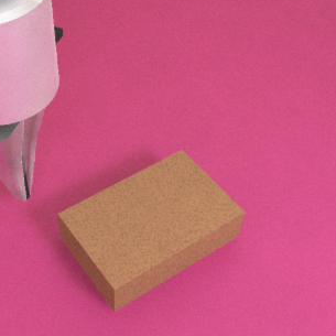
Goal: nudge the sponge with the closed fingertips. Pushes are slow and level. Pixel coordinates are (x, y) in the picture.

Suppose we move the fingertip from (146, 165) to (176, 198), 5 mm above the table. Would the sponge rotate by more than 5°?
Yes.
